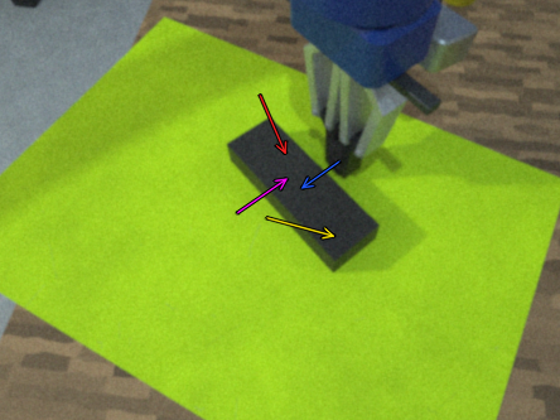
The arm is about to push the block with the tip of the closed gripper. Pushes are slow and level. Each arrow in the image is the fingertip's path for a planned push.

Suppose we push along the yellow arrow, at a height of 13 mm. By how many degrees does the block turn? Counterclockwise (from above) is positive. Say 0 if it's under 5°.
17
